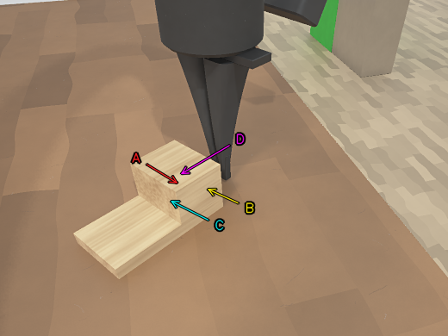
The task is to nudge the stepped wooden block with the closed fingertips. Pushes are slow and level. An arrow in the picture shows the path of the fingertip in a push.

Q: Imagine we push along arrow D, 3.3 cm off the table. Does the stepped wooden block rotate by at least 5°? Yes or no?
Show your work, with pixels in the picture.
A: The push goes from (229, 145) to (181, 173).
In the picture, it goes mostly left.
The center of mass is at (166, 197). Projected to the push's height, it's at (164, 182).
The push's line passes through the center of mass.
Pushing left, through the center of mass, slides it with almost no turn.
Answer: No
